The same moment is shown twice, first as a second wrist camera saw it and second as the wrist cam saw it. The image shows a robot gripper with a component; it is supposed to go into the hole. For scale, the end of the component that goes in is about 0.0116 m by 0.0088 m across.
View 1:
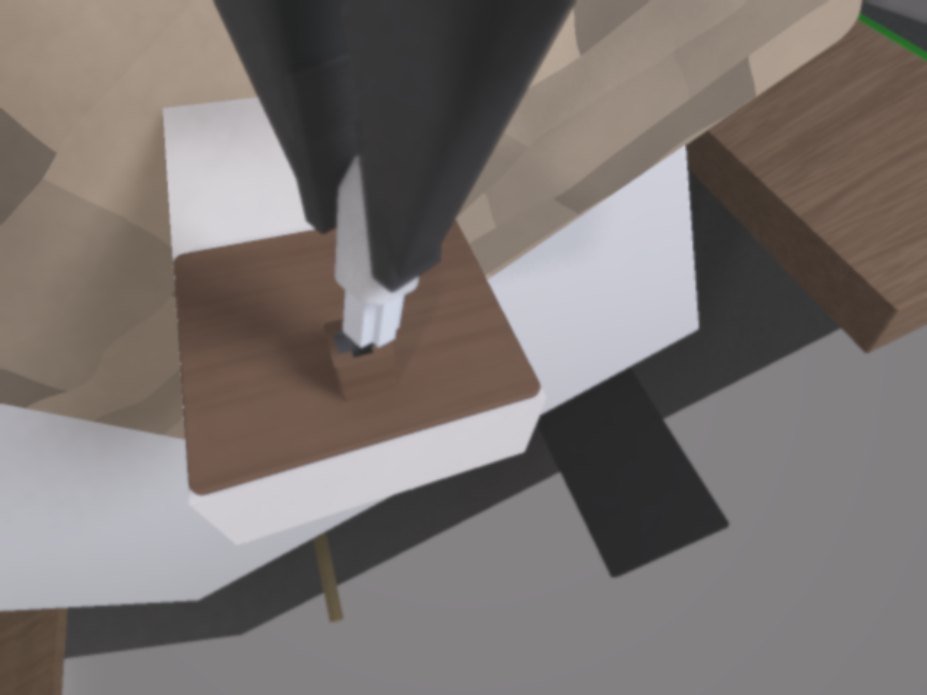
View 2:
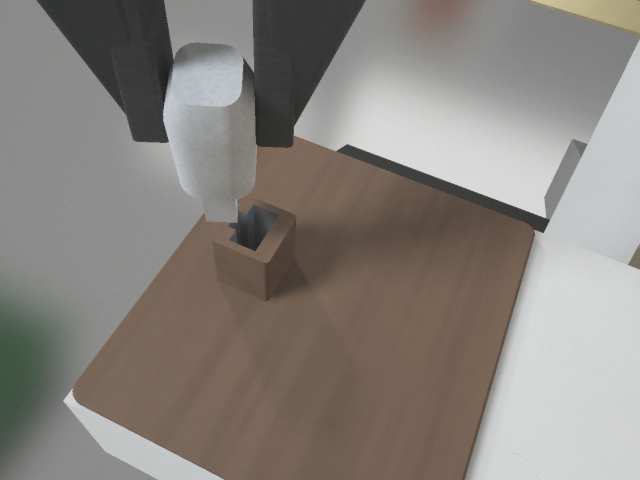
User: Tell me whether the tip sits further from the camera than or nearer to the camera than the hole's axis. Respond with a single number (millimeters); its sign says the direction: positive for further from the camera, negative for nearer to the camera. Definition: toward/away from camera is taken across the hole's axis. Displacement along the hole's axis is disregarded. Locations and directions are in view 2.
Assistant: 1
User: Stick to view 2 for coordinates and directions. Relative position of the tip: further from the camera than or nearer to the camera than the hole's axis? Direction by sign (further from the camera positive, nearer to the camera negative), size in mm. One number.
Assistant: 1
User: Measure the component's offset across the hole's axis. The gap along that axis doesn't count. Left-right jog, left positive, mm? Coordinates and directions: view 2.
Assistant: -6 mm
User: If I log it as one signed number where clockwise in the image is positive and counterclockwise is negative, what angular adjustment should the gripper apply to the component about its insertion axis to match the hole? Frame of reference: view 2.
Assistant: 26°
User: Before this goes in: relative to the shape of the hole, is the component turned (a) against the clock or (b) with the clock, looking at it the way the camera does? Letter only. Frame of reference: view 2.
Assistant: a
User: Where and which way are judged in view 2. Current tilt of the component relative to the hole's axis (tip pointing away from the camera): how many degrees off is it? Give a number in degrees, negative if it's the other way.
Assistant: 13
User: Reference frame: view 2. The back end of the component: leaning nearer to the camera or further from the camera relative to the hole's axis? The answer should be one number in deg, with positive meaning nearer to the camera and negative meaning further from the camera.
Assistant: 13
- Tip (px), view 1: (371,330)
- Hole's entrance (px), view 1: (358,338)
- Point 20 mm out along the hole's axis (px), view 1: (349,287)
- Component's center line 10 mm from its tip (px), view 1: (374,298)
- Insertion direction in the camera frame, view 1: [-0.07, 0.57, 0.82]
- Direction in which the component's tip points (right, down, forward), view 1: [-0.21, 0.70, 0.69]
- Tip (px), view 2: (223,198)
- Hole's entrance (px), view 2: (254,227)
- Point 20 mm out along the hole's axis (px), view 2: (252,168)
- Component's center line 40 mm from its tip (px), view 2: (208,82)
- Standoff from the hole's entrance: 10 mm
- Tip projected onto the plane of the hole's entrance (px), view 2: (226,225)
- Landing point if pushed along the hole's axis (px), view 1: (374,353)
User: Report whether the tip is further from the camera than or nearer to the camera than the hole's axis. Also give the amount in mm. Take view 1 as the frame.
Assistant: Nearer, 6 mm
